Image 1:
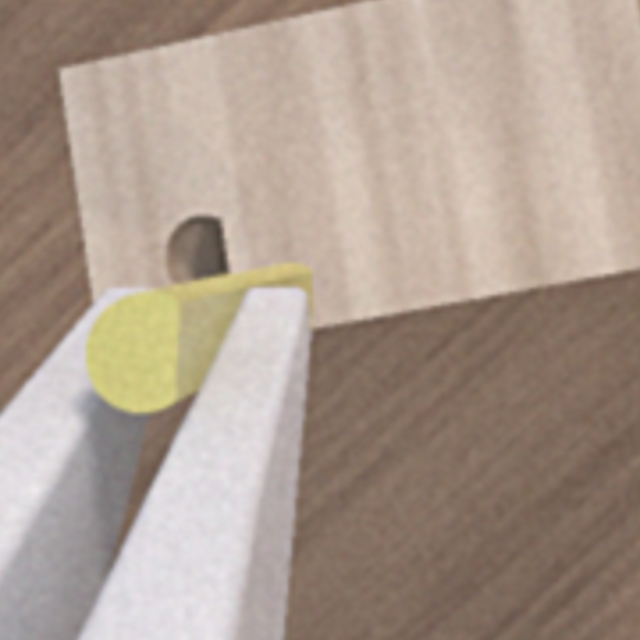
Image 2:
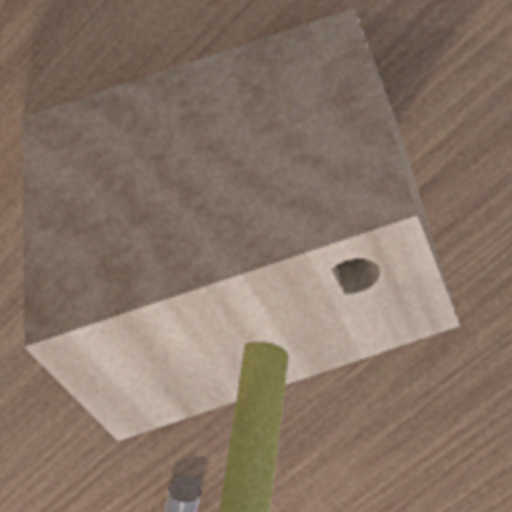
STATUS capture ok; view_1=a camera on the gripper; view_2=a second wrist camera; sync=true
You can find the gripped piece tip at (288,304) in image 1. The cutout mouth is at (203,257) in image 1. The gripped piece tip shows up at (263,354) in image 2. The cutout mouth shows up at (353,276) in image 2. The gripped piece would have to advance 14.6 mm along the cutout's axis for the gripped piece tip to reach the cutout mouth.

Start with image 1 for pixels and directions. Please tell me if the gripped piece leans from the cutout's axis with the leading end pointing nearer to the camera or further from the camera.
further
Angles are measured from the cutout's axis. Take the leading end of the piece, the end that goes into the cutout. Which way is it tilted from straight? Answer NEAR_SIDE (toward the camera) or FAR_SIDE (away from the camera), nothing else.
FAR_SIDE
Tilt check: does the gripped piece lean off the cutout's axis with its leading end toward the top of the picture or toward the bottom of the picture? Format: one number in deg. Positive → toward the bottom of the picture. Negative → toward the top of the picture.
0
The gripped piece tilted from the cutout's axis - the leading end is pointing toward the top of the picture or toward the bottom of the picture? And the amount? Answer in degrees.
0 deg
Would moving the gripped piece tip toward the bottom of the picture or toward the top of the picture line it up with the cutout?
up
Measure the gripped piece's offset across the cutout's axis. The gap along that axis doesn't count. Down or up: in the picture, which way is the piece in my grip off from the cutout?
down
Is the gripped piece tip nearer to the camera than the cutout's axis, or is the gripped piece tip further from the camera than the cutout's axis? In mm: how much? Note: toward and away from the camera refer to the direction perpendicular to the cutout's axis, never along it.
16 mm nearer
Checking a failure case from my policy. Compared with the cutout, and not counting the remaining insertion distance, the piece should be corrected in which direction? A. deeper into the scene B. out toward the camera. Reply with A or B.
A
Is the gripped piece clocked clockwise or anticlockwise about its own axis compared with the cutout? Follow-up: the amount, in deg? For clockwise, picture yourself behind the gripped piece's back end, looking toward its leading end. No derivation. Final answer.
11 deg clockwise
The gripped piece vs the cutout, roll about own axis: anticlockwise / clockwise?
clockwise
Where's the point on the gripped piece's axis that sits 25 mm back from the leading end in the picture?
(240,320)
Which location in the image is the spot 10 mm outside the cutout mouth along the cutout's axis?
(158,267)
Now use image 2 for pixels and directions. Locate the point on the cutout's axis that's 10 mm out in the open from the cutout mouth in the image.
(364,321)
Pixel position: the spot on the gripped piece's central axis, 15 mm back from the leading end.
(251,438)
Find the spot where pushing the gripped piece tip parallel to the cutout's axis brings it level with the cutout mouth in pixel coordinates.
(251,286)
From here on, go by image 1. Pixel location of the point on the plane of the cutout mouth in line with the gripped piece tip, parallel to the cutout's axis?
(347,287)
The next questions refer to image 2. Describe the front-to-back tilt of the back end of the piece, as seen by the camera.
Leaning away from the camera
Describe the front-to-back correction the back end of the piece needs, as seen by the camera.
Leaning toward the camera
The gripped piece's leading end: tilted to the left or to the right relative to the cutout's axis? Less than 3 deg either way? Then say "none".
right
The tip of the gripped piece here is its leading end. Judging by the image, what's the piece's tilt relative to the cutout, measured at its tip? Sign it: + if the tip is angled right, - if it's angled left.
15°
